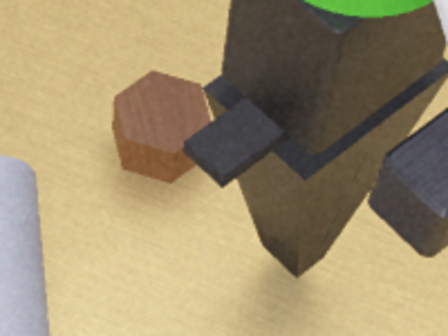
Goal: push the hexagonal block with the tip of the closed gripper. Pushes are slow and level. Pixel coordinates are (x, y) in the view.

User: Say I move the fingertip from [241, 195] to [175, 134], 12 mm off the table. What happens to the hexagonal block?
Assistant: It slides along with almost no turn.
